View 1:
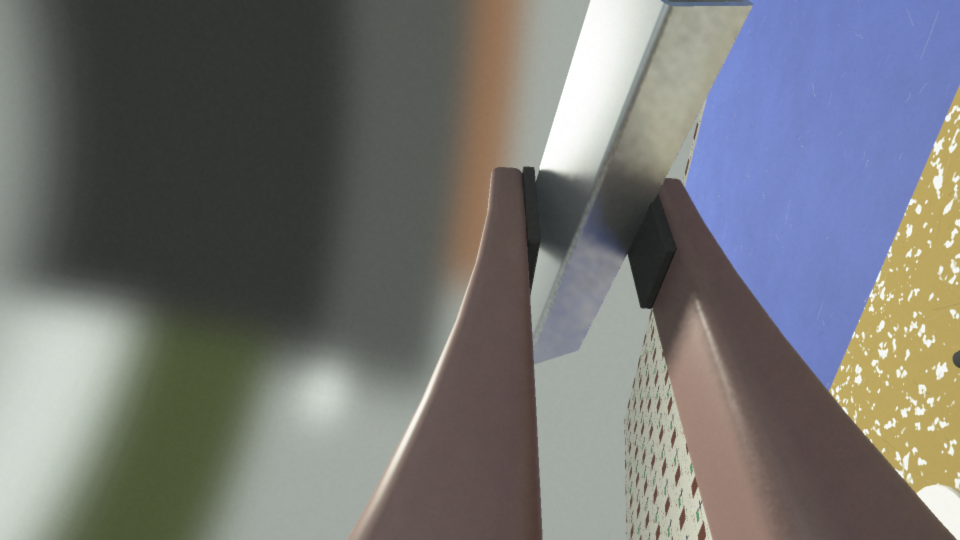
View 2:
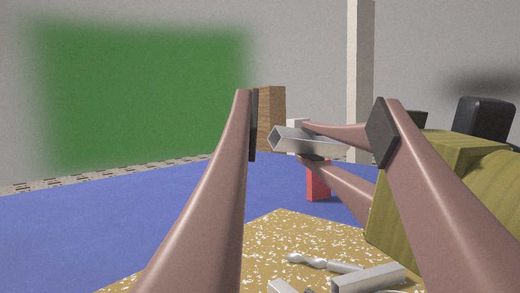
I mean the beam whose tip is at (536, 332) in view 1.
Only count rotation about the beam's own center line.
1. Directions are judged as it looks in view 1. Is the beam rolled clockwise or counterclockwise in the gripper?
counterclockwise

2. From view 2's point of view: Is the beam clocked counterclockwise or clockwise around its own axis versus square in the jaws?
clockwise

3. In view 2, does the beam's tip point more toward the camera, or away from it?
toward

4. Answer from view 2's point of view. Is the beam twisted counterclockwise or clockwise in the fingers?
clockwise

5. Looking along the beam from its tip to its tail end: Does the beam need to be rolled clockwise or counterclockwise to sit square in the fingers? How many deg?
counterclockwise, 26 degrees
